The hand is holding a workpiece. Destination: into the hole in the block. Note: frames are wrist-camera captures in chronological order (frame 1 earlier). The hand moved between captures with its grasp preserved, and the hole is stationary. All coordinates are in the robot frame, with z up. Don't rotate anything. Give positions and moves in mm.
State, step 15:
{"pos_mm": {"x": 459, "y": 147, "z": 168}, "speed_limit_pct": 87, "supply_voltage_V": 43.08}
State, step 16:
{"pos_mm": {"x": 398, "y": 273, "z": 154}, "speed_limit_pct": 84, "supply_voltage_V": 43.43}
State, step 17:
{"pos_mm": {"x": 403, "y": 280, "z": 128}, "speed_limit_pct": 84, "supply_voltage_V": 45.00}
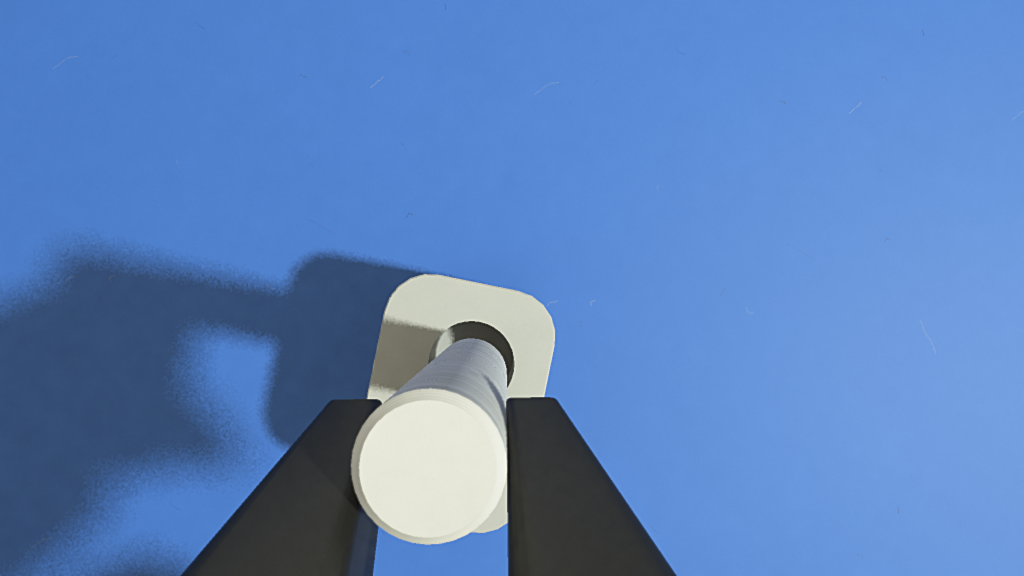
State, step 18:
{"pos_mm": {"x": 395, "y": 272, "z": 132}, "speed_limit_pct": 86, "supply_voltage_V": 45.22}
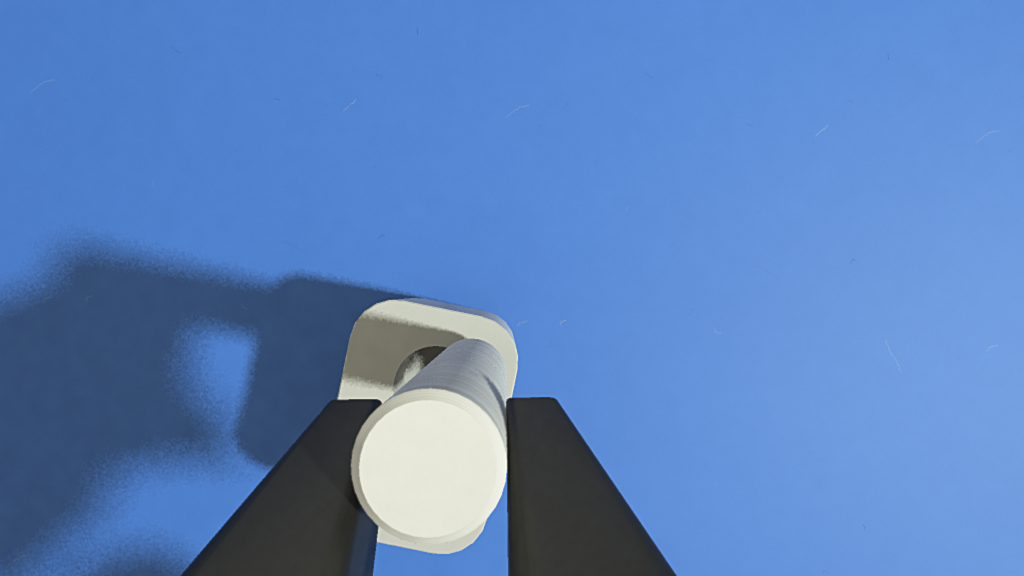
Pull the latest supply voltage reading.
45.22 V
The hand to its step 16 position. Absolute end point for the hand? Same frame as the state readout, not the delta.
{"x": 398, "y": 273, "z": 154}
